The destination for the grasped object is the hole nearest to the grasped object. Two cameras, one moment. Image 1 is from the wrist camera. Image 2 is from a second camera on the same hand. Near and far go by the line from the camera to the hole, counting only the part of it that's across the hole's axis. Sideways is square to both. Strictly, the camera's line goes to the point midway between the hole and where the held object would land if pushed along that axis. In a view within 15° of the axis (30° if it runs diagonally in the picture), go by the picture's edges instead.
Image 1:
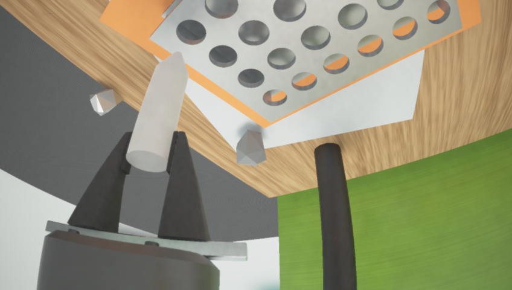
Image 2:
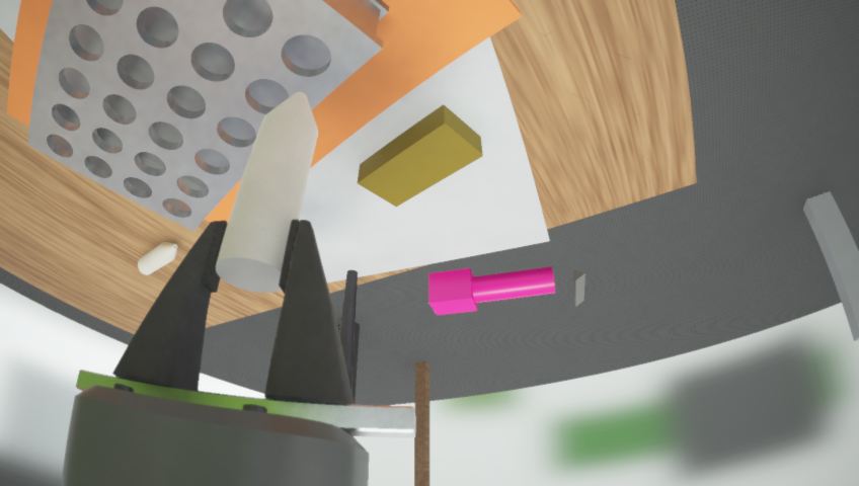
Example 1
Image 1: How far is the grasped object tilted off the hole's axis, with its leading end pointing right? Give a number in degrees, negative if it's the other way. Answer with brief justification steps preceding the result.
Leading end at [178, 54]
50 mm back along its center line: [159, 112]
If it were straight, that would be at [159, 112]
The difference has a component of 0.0 px left
At about 1.82 px/mm, that's 0.0 / 1.82 = 0.0 mm
Its tail end leans asin(0.0 / 50) = 0° that way
Answer: 0
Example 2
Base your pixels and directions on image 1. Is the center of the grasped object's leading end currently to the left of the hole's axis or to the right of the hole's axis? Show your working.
Leading end at [178, 54], hole at [191, 32]
Gap along the axis ≈ 28.5 mm
Pushed straight in, it lands at [186, 31]
Its miss has a component of 4.8 px left
Scale that way ≈ 1.32 px/mm
Offset = 4.8 / 1.32 = 3.6 mm
Answer: Left
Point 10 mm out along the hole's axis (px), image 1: [188, 40]
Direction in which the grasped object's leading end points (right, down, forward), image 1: [0.00, -0.85, 0.53]
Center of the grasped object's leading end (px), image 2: [300, 97]
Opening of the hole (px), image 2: [305, 56]
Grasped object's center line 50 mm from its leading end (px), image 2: [270, 194]
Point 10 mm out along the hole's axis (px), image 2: [301, 68]
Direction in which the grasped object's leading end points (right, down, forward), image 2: [0.00, -0.85, 0.53]
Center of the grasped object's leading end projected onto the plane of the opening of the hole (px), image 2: [313, 58]
